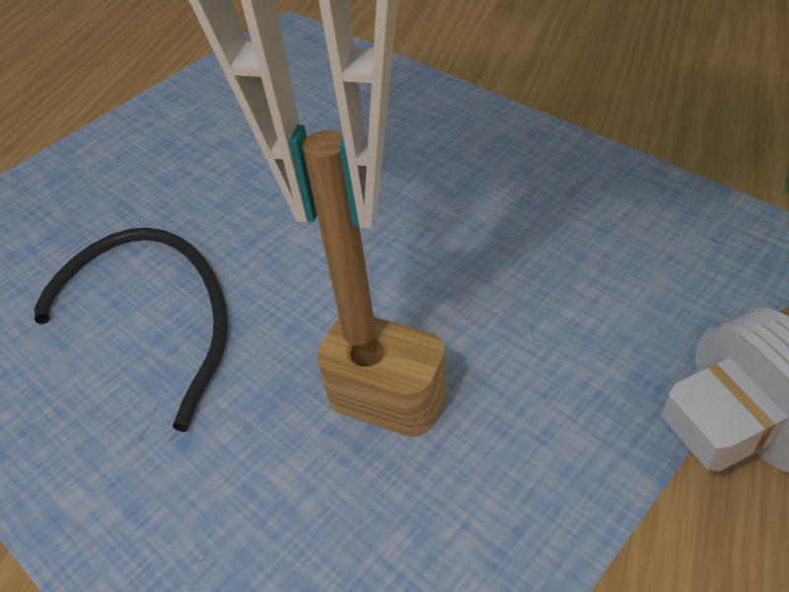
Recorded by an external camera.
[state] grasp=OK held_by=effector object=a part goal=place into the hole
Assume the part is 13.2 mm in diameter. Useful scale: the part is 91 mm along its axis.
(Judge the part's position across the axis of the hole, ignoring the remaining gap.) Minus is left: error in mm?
-1.7 mm
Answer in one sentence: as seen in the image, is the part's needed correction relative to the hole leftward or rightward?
Its needed correction is rightward.
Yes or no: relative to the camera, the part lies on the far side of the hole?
Yes
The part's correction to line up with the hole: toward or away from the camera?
Toward
